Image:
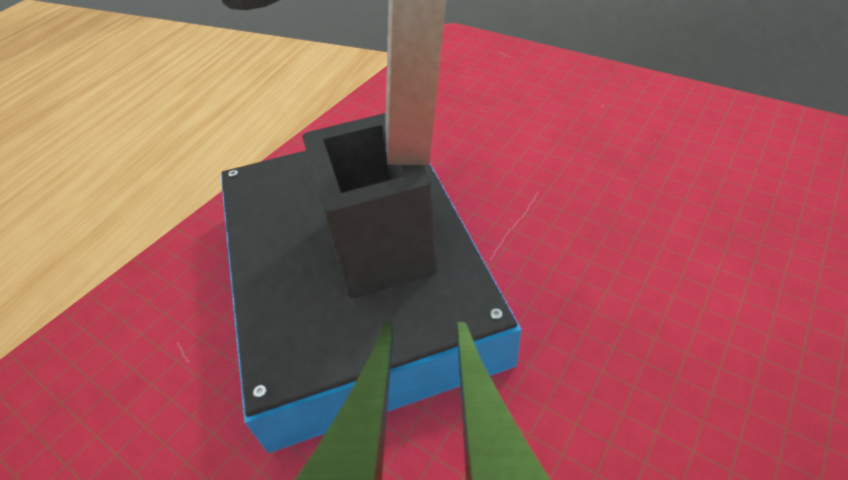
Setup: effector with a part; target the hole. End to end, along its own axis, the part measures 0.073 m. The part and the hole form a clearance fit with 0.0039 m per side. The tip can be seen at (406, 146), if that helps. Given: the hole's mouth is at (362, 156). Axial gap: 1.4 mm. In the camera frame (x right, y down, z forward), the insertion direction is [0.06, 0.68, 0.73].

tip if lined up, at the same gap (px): (362, 153)
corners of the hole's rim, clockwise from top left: (322, 139), (381, 124), (406, 175), (341, 193)
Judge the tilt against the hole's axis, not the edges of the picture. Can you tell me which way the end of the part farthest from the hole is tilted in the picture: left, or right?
Right
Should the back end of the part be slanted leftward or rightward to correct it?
It should be slanted leftward.
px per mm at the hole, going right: 3.0
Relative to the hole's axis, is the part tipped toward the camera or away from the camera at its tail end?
away
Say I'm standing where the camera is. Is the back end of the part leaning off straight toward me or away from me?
Away
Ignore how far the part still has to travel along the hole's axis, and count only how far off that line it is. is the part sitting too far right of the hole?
yes
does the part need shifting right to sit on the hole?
no
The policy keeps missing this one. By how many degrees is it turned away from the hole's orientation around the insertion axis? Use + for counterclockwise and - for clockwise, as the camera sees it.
-14°
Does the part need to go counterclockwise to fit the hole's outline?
Yes
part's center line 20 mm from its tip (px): (409, 92)
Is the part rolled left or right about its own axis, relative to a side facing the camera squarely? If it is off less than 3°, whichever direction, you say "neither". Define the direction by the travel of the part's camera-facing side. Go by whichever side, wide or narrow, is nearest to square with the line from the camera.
right
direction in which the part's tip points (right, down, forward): [-0.08, 0.72, 0.69]
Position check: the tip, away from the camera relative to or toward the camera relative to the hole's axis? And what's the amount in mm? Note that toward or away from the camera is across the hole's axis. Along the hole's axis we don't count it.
away, 0.2 mm
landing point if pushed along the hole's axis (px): (406, 149)
